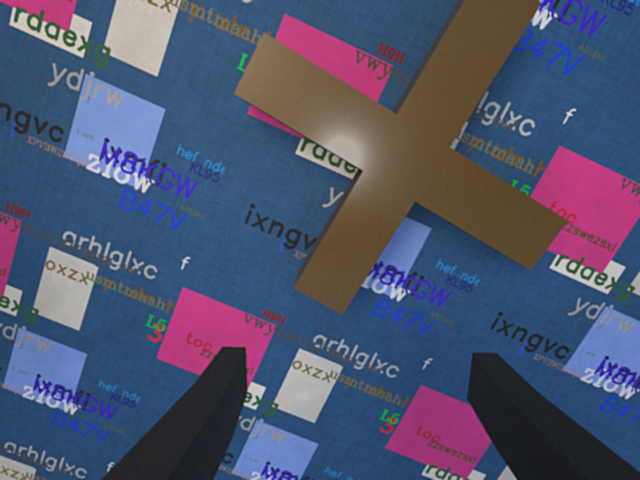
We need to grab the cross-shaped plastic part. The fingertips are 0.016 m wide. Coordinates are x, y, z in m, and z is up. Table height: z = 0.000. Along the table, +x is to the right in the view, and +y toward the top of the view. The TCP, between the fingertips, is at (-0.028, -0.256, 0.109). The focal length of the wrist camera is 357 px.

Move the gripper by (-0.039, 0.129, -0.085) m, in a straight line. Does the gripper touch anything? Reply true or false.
false

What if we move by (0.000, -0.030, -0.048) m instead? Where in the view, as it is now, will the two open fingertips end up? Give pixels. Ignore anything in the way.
(273, 367) and (421, 370)

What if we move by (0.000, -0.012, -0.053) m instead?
(274, 326) and (421, 330)

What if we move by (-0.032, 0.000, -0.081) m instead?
(220, 279) and (347, 281)

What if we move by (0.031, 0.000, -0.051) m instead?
(343, 304) and (496, 307)
